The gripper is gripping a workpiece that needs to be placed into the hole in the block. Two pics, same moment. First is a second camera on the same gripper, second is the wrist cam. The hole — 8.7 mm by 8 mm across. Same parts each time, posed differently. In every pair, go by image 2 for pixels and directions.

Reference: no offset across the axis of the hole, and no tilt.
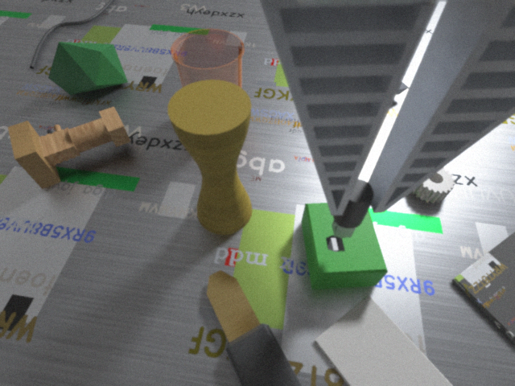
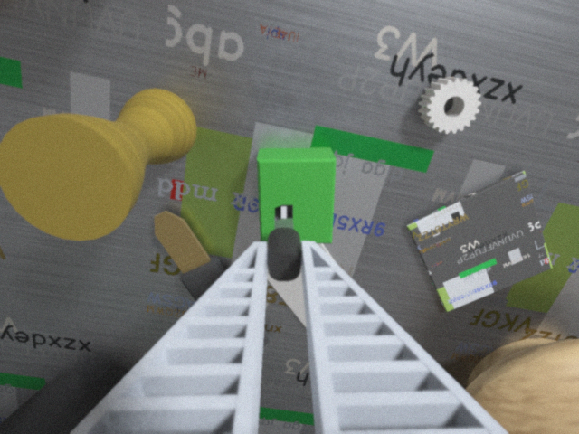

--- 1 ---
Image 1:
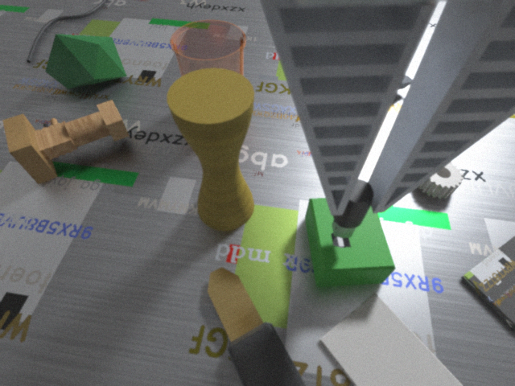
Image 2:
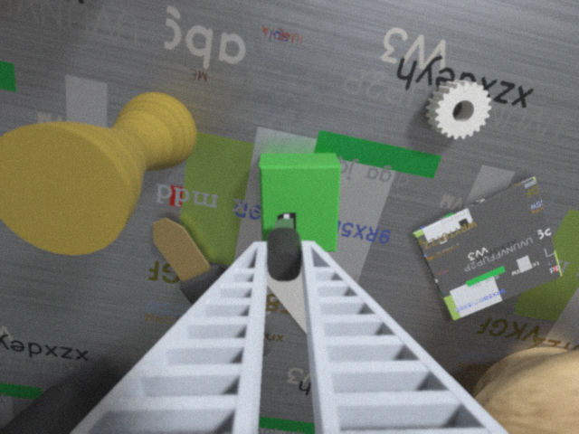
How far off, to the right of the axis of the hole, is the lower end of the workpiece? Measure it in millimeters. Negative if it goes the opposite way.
-1.2
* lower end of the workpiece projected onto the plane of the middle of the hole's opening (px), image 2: (283, 220)
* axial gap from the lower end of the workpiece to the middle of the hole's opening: 6.8 mm

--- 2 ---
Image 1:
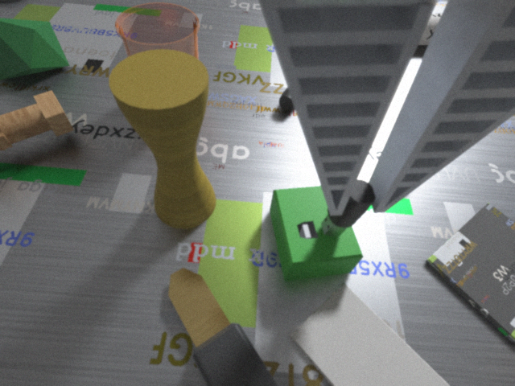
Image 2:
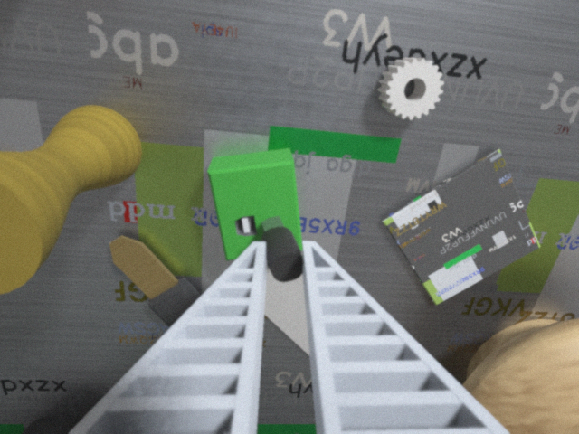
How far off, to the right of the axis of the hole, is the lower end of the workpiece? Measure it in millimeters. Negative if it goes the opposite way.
10.2
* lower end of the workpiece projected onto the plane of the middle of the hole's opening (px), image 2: (271, 225)
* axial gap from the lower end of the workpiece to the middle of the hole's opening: 0.8 mm
